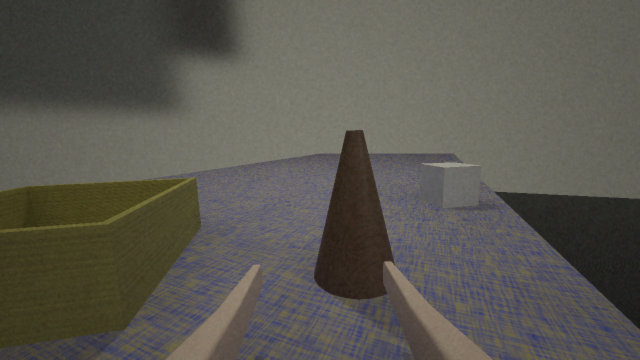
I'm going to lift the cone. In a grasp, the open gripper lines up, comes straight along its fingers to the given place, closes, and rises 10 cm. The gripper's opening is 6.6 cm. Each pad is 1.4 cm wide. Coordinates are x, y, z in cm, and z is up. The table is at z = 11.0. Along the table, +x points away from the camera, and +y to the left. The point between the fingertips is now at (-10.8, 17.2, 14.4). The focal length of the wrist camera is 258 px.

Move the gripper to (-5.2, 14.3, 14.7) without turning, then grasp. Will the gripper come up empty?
No

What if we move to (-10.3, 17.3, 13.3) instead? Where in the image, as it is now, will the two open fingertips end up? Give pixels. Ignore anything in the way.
(263, 288) and (378, 285)

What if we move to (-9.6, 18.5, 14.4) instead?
(244, 265) and (355, 262)
